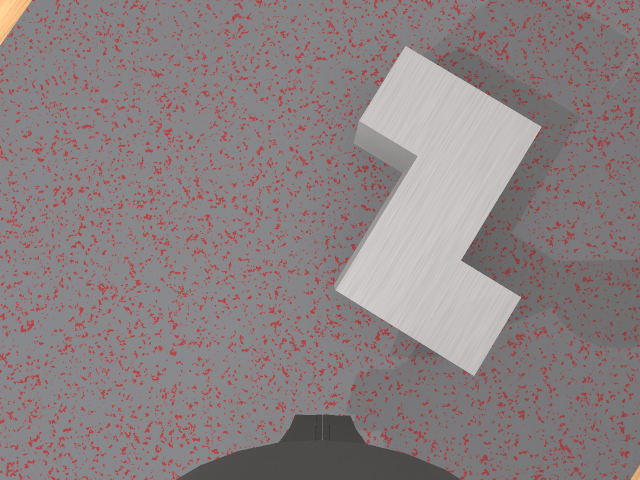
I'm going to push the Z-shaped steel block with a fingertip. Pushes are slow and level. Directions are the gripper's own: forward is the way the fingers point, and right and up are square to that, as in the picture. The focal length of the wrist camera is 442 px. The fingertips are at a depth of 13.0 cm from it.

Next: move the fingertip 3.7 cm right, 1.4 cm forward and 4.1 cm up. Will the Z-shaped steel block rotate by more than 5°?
Yes.

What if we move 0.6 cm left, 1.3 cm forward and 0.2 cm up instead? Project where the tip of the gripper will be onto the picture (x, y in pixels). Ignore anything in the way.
(305, 395)
